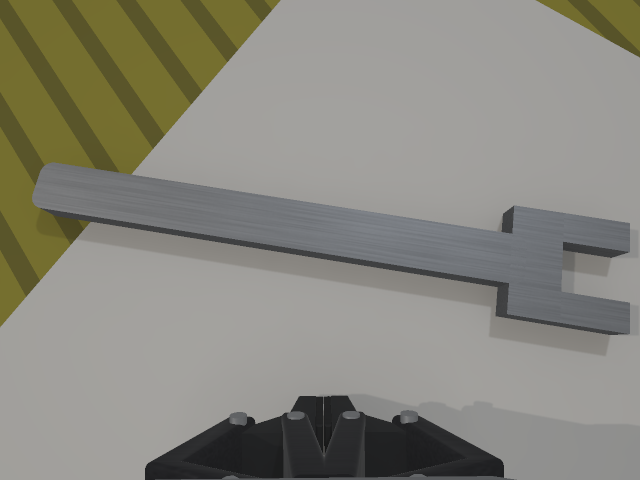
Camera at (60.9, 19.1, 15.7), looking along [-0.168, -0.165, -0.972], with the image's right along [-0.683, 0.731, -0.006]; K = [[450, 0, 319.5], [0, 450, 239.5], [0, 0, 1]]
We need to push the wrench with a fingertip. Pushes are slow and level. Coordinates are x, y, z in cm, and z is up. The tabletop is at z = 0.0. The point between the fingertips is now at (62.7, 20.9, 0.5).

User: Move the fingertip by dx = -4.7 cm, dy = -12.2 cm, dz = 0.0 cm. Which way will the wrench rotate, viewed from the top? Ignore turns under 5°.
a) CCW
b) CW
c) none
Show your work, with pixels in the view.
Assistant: The push goes from (323, 429) to (172, 94).
In the view, it goes mostly up.
The center of mass is at (351, 236).
The push's line passes left of the center of mass.
Pushing up, left of the center of mass, turns it clockwise.
Answer: b
